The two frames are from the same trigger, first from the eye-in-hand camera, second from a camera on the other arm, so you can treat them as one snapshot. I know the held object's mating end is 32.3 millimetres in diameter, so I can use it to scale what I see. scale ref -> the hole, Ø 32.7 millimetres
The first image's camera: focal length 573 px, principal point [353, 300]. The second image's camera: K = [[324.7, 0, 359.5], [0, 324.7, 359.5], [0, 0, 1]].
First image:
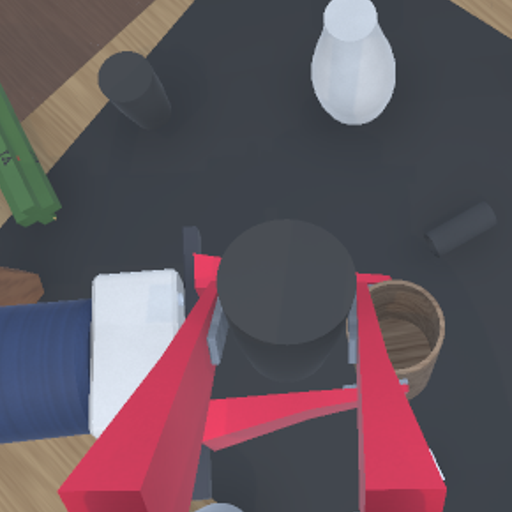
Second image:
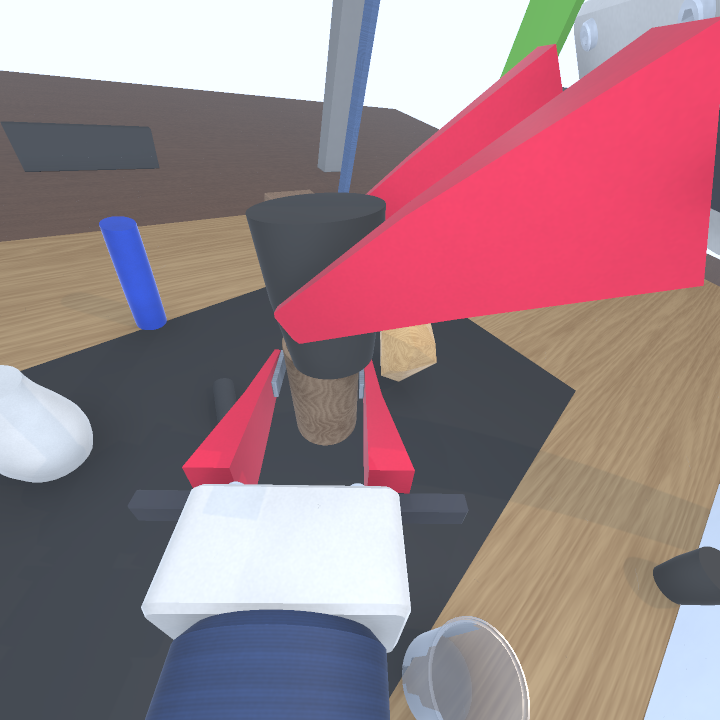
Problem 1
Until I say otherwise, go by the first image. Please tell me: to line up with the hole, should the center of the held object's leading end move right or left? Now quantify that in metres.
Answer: Right, 0.035 m
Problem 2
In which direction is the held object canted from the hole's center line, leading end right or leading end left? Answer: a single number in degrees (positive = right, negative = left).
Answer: -9
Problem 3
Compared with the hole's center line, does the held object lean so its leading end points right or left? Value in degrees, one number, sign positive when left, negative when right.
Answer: 9
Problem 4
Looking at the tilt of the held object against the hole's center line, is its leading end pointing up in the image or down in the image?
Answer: Down
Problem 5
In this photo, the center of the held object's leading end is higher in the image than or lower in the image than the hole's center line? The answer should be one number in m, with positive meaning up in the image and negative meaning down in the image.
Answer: -0.013
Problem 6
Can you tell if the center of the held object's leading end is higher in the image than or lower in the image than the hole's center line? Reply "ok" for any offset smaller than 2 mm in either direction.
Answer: Lower
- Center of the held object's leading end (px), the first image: [287, 341]
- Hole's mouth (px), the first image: [395, 325]
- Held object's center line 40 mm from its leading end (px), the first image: [287, 287]
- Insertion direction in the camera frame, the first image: [0.06, 0.32, 0.95]
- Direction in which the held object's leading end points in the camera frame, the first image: [-0.10, 0.41, 0.91]
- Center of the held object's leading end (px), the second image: [333, 353]
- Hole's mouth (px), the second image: [321, 339]
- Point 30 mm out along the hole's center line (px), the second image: [317, 284]
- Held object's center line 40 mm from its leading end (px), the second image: [318, 227]
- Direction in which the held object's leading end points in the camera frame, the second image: [0.04, 0.80, 0.60]
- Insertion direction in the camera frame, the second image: [-0.03, 0.69, 0.73]
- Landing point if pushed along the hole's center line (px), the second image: [334, 402]
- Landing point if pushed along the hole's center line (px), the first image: [299, 360]
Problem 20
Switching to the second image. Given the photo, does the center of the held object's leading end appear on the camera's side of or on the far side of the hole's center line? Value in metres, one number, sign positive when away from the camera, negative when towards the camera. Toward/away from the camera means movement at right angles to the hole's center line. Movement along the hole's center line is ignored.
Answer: -0.037
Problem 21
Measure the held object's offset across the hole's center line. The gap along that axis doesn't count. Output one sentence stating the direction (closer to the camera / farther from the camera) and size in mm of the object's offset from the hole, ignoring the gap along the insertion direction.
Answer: The object is 37 mm closer to the camera.
